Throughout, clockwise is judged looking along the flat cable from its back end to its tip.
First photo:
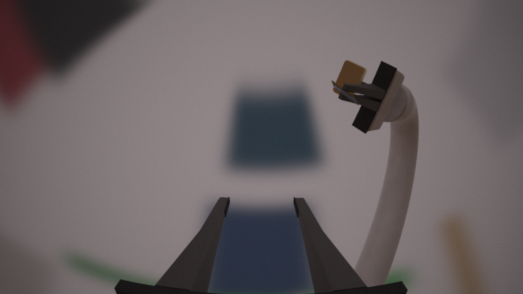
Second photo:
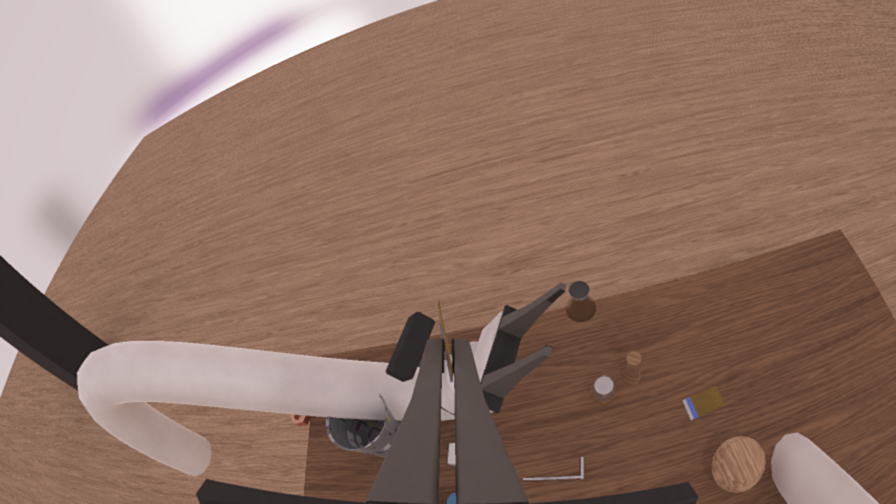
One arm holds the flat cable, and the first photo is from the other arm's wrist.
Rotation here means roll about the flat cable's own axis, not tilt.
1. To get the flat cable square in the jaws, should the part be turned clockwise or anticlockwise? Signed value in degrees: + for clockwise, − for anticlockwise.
11
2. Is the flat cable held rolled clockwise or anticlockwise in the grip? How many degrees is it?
11 degrees anticlockwise
